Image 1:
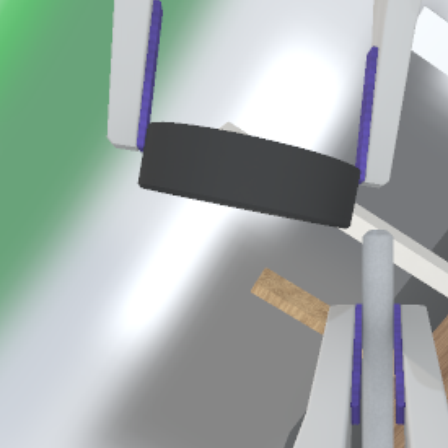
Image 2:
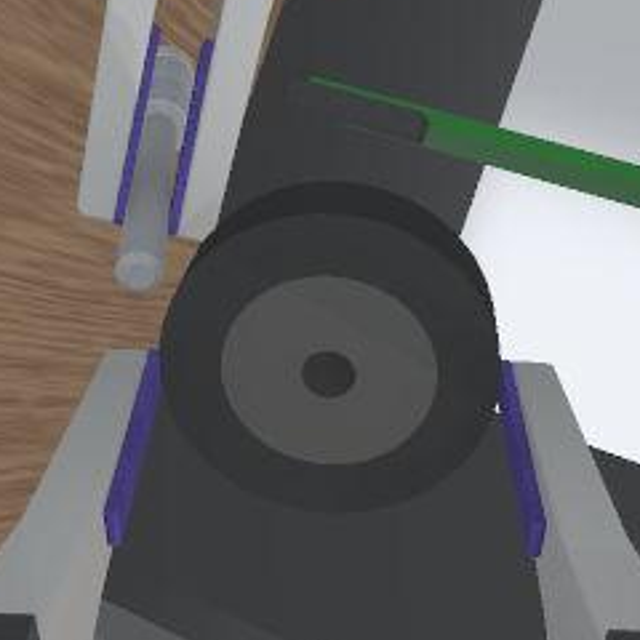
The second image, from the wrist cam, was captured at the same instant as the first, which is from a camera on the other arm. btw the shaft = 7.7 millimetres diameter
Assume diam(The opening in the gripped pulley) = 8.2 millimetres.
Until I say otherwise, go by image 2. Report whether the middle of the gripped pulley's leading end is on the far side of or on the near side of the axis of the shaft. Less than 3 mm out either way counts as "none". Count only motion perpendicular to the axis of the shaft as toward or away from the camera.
far side
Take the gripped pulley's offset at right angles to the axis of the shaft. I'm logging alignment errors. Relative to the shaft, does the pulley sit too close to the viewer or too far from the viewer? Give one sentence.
It sits too far from the viewer.
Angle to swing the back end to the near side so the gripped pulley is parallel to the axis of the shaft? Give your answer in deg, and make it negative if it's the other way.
-6.7
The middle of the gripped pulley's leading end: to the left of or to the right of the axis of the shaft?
right
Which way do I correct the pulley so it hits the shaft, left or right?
left
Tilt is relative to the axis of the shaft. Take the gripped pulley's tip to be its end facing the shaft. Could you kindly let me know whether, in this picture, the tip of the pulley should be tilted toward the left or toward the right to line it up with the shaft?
The tip should be tilted toward the left.
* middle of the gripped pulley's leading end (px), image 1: (247,209)
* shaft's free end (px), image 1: (377,230)
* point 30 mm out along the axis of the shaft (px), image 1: (377,110)
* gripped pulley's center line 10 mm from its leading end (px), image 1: (254,169)
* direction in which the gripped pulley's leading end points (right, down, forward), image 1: [-0.19, 0.98, 0.06]
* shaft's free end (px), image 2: (139,276)
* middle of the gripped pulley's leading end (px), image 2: (335,330)
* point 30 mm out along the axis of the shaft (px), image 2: (123,391)
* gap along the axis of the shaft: 5.3 mm
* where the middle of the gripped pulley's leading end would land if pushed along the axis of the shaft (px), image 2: (332,312)
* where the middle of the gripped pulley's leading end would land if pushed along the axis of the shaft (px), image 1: (247,230)
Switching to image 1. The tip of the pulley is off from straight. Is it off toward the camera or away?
away
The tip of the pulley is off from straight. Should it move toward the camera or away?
toward
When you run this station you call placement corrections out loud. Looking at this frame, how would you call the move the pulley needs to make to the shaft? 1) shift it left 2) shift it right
2
